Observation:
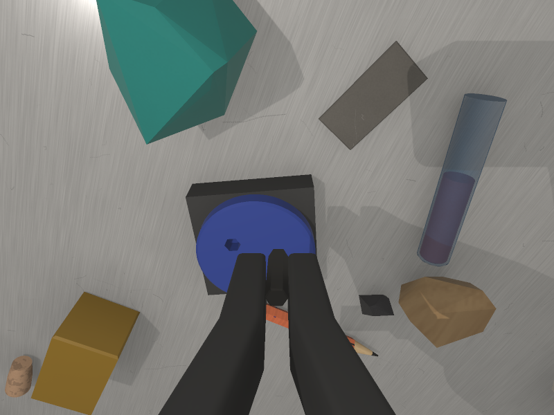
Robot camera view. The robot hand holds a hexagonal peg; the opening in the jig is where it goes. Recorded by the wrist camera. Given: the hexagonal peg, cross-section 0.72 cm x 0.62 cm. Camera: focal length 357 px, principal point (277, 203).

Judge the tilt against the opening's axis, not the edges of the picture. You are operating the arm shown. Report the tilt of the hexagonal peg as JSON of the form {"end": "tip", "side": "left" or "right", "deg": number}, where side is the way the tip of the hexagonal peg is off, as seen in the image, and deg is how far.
{"end": "tip", "side": "right", "deg": 2}
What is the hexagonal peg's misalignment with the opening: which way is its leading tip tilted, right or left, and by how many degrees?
Right, 2 degrees
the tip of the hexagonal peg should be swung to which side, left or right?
left
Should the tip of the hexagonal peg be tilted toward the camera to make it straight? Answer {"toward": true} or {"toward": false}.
{"toward": true}
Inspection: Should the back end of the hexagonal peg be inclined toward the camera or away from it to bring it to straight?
The back end should be inclined 5° away from the camera.
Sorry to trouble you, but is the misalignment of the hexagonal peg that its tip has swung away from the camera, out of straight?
Yes
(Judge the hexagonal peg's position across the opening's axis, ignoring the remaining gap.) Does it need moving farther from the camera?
Yes.
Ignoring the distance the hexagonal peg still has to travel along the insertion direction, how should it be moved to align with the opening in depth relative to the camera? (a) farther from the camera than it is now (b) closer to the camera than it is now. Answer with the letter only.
a
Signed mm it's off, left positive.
-20 mm
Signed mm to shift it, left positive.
20 mm
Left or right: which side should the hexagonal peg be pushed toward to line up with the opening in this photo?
left
